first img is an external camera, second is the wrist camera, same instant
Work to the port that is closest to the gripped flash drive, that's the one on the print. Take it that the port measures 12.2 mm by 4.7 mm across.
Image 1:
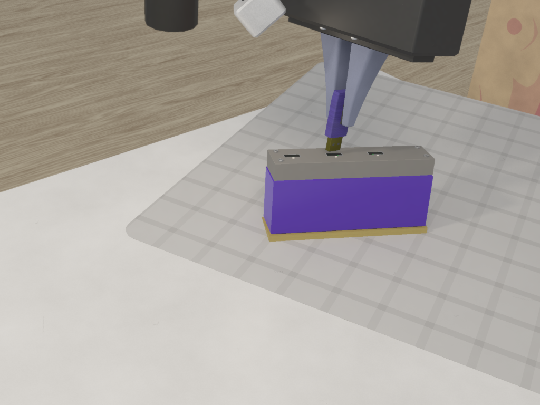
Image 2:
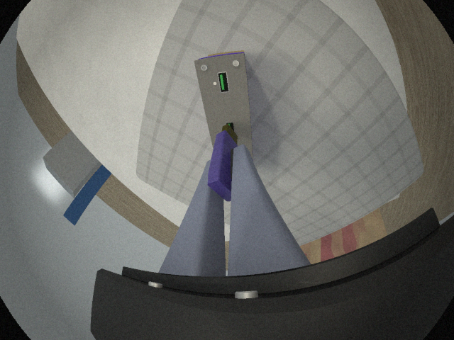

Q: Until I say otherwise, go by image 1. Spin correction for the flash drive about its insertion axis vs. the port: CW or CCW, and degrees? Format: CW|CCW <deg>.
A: CW 25.2
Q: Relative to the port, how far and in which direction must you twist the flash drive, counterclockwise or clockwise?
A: Twist it 25.2° clockwise.
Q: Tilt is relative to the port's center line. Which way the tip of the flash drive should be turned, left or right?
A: It should be turned to the right.
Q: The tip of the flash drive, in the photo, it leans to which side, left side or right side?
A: left
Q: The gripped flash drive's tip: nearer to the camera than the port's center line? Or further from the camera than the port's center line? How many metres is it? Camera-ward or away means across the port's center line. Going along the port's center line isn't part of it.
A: nearer, 0.0004 m
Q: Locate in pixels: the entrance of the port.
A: [334, 154]
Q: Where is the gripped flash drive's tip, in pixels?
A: [332, 149]
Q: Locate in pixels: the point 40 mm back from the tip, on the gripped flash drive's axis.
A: [342, 101]
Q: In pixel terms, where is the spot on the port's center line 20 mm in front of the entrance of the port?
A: [336, 130]
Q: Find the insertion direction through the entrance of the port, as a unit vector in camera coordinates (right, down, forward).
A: [-0.05, 0.90, 0.43]
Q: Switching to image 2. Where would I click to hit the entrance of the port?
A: [230, 130]
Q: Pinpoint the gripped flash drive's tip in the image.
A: [230, 131]
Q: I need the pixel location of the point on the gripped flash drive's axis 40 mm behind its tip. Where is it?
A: [224, 177]
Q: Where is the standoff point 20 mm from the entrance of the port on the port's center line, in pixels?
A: [229, 146]
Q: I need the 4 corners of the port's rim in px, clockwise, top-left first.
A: [226, 123], [233, 122], [235, 137], [228, 138]
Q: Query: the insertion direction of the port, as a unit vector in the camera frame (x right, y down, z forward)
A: [0.07, -0.67, 0.74]
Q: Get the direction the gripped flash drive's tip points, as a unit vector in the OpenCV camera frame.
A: [0.08, -0.74, 0.67]
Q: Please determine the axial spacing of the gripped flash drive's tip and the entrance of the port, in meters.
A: 0.0038 m
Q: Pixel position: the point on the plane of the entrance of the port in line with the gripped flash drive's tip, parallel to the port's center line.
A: [230, 128]
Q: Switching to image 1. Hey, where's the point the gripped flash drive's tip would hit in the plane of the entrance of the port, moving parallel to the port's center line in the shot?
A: [332, 154]
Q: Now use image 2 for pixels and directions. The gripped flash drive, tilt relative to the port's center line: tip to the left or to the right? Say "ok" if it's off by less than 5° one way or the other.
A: ok
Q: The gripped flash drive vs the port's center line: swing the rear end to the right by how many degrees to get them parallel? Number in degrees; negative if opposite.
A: 0.4
